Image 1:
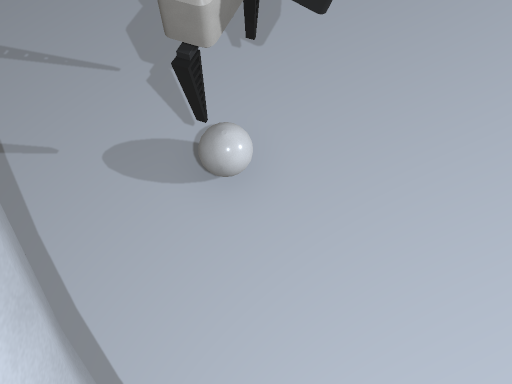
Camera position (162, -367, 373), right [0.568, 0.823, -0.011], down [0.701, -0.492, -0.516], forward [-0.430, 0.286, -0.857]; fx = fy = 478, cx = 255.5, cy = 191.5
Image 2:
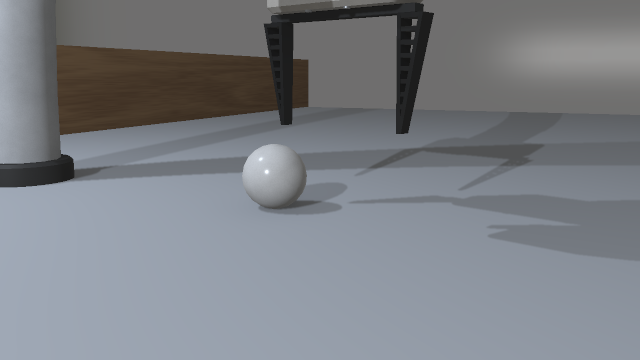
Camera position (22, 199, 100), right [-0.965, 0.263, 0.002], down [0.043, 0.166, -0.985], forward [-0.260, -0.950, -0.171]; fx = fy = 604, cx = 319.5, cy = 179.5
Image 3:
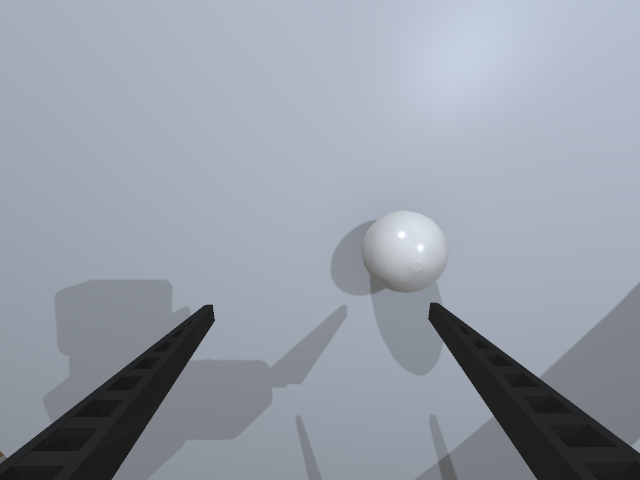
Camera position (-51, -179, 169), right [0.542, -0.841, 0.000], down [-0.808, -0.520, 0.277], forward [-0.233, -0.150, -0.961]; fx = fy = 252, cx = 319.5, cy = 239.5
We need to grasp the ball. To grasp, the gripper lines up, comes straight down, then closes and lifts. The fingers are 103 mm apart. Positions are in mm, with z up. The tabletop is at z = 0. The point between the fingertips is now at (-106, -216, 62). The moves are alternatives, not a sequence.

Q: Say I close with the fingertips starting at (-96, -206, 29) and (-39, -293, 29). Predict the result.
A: It's held firmly, and lifts cleanly.

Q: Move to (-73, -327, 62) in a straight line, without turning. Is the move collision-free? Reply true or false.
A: true

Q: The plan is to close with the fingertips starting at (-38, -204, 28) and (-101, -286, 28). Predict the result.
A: It's held firmly, and lifts cleanly.
